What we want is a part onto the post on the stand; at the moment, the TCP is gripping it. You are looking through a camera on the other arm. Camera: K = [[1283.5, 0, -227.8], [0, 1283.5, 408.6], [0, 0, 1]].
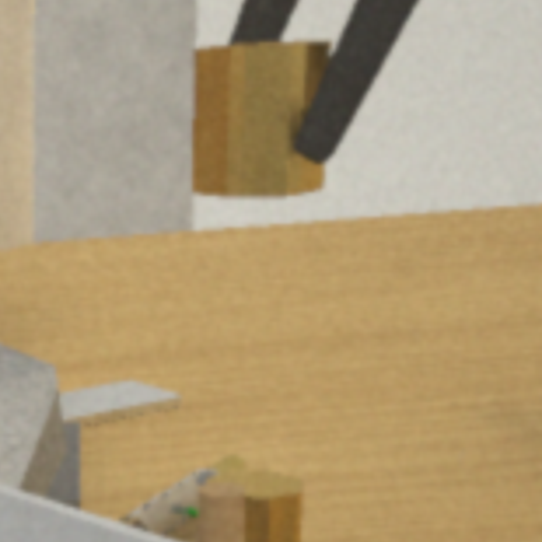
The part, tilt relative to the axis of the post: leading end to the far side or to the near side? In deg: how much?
Far side, 1°
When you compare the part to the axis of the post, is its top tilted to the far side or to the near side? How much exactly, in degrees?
Near side, 1°
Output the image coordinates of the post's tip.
(221, 489)
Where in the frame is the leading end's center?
(256, 190)
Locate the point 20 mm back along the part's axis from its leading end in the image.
(260, 63)
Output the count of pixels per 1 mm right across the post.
6.1
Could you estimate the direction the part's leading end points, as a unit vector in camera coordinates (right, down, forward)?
[0.07, 0.96, 0.28]
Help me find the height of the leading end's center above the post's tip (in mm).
51.1 mm
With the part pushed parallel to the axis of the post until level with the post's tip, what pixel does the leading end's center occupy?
(247, 486)
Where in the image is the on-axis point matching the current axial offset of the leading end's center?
(228, 192)
